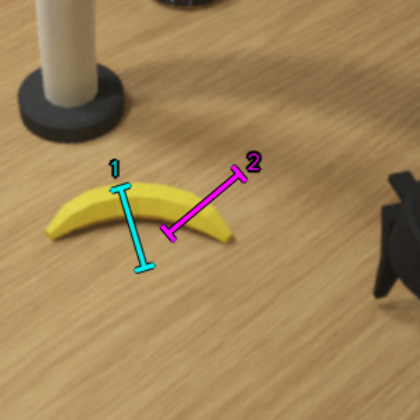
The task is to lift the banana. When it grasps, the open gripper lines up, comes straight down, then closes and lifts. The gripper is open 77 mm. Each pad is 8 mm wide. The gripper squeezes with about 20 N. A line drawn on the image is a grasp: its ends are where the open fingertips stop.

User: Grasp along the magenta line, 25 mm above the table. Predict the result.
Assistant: The fingers miss it, and close on air.
